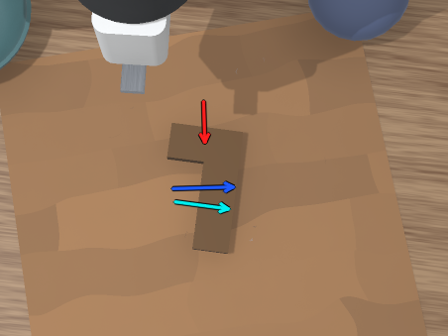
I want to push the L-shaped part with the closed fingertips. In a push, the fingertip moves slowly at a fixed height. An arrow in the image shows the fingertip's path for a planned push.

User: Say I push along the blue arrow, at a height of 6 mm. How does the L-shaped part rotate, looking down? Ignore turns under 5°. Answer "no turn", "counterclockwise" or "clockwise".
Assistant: counterclockwise
